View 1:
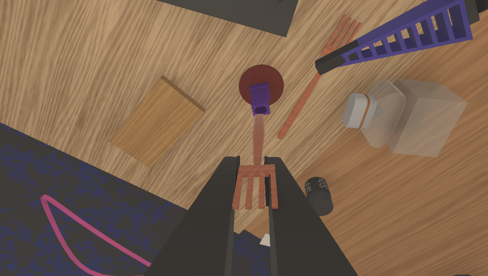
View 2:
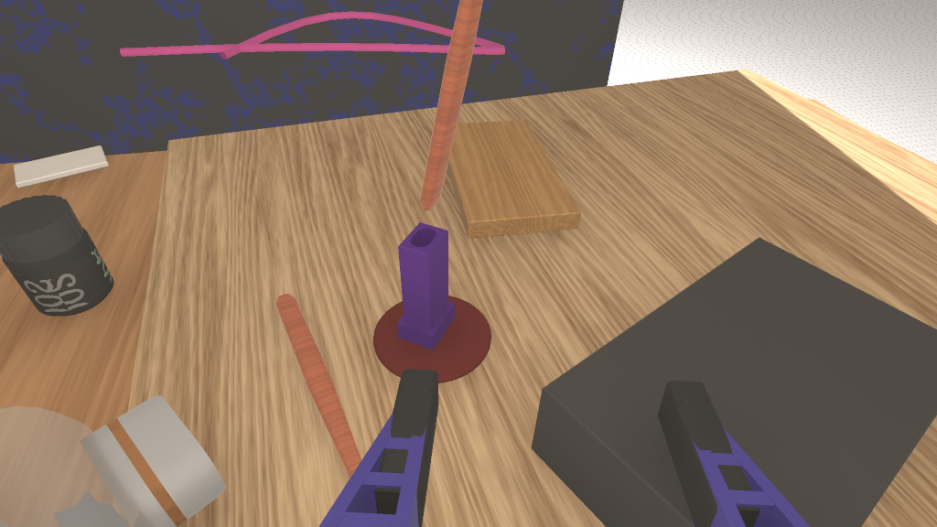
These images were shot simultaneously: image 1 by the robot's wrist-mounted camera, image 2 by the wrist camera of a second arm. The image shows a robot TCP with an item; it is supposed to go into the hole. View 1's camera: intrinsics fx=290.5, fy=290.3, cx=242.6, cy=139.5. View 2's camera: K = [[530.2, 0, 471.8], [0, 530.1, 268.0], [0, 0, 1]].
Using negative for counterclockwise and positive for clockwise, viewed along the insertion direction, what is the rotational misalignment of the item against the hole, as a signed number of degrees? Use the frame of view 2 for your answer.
+8°
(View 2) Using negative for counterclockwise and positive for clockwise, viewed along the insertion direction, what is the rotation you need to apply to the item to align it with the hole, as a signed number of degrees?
-8°
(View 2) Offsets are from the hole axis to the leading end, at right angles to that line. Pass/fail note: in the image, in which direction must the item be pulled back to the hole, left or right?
Left
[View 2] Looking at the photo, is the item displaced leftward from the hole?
No
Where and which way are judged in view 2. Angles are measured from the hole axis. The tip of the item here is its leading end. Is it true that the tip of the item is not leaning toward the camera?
Yes
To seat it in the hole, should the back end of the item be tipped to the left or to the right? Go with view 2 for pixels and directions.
left
